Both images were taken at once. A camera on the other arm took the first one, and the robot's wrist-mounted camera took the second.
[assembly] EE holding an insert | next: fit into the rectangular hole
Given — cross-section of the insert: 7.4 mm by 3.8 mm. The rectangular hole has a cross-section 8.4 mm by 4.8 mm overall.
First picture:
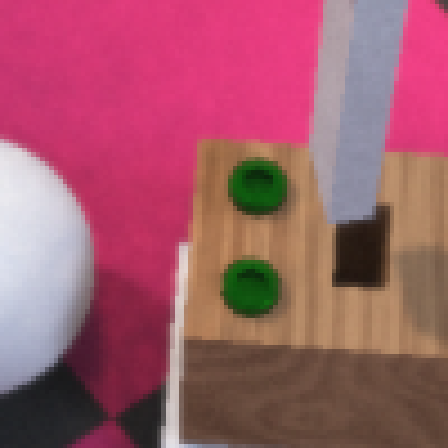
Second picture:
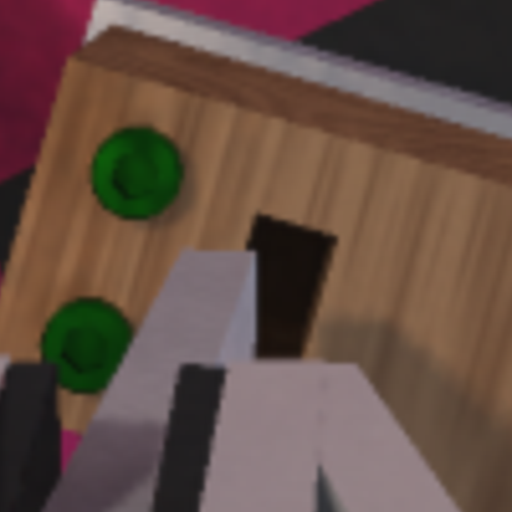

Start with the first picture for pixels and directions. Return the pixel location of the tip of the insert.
x=341, y=181
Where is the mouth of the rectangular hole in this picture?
x=362, y=244
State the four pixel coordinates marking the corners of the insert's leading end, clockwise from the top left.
x=309, y=147, x=354, y=139, x=373, y=216, x=327, y=224
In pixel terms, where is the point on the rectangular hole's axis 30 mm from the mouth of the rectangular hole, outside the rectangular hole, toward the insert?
x=399, y=41
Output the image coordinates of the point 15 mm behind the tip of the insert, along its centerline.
x=354, y=78
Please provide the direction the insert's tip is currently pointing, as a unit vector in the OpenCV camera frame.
[0.00, 0.36, 0.93]
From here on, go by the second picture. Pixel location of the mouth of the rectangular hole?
x=276, y=297
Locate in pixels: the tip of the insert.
x=217, y=322
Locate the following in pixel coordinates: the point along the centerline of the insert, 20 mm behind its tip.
x=178, y=425
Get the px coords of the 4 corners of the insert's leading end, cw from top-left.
x=182, y=249, x=256, y=250, x=253, y=395, x=179, y=393
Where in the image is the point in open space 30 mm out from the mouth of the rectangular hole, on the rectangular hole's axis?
x=244, y=444
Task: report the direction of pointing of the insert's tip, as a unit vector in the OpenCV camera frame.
[0.02, 0.03, 1.00]
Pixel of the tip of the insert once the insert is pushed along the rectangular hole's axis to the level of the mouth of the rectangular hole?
x=230, y=283
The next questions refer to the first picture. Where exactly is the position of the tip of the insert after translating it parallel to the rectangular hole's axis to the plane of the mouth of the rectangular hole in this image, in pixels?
x=331, y=242
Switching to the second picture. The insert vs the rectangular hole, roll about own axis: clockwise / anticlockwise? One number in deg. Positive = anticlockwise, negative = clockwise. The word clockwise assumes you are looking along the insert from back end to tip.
15
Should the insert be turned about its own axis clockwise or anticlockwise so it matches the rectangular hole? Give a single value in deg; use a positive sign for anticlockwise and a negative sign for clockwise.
-15
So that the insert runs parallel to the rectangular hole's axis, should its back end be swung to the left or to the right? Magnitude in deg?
1° right
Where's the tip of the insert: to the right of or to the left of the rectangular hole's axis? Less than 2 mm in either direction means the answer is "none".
left
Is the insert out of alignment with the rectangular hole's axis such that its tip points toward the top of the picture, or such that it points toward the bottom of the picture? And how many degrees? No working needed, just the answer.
0°
